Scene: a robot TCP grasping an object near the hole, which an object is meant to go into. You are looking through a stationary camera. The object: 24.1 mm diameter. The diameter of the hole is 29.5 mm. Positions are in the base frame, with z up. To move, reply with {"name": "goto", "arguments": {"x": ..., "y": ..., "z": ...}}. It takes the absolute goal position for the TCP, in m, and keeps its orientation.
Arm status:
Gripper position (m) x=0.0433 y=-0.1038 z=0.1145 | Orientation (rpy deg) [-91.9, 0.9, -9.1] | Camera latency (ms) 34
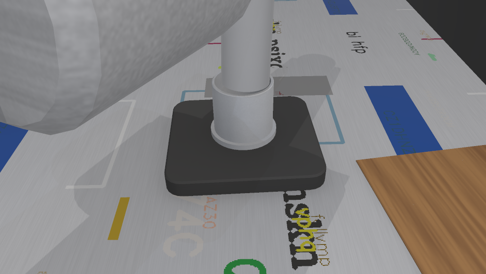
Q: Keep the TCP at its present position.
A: {"name": "goto", "arguments": {"x": 0.0433, "y": -0.1038, "z": 0.1145}}

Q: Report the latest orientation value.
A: [-91.9, 0.9, -9.1]
